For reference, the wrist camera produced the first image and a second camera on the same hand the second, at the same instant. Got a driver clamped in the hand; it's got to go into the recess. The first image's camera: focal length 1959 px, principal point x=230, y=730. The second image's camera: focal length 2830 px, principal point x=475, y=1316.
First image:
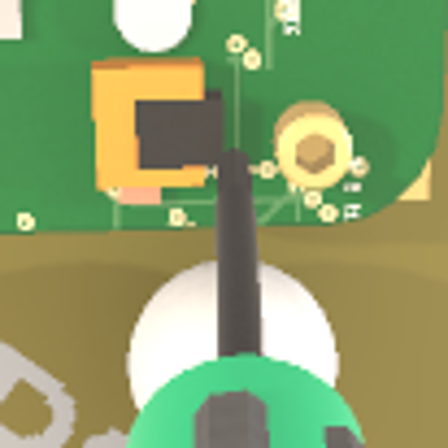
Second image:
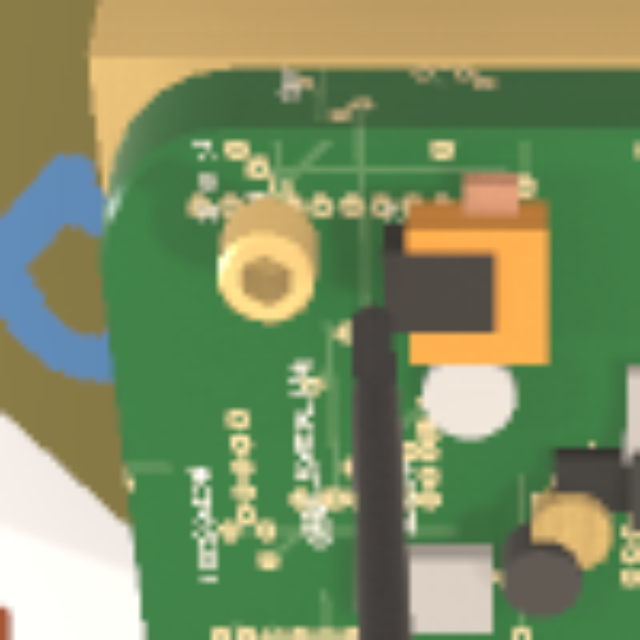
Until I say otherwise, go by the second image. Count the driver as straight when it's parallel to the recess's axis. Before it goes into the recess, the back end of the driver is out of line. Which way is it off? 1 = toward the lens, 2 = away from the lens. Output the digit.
1
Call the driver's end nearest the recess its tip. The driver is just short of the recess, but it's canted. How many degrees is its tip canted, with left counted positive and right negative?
+3°
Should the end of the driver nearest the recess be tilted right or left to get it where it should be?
right
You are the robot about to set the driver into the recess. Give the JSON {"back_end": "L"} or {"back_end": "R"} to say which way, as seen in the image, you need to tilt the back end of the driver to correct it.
{"back_end": "L"}
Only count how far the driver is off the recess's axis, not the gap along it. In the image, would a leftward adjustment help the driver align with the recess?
Yes
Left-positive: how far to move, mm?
7.9 mm
